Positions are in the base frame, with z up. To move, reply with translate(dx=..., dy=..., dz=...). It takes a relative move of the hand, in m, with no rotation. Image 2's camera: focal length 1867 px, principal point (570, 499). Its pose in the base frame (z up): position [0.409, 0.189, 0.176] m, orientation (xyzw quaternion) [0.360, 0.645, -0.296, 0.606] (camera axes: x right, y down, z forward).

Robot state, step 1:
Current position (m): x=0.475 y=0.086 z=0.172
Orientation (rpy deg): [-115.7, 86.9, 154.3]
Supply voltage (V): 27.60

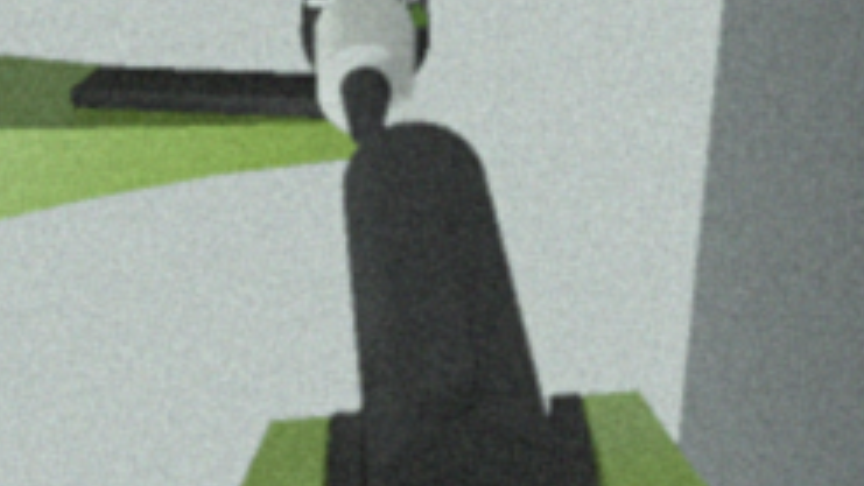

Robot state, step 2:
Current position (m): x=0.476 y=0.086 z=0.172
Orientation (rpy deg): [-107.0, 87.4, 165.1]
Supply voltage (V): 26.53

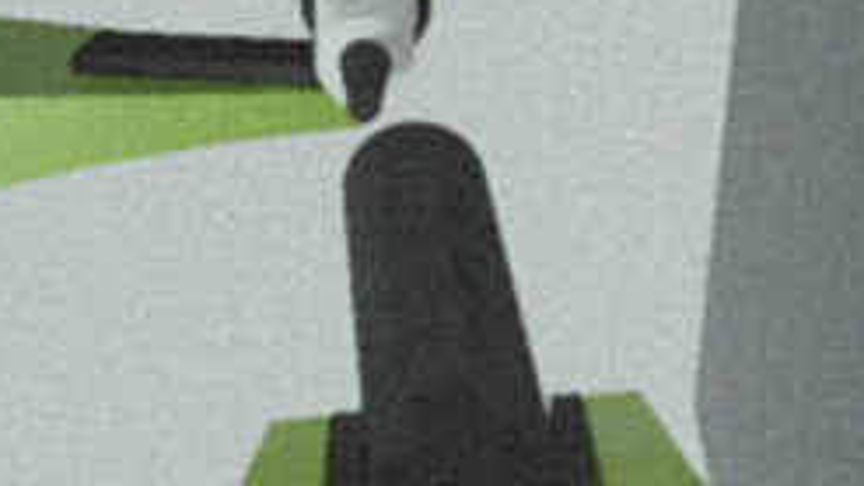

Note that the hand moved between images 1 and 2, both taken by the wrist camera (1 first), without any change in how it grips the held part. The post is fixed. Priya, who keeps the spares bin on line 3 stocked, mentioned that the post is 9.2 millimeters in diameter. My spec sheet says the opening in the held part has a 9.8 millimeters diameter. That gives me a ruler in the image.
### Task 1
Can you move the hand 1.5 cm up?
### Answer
translate(dx=0.000, dy=0.000, dz=0.015)
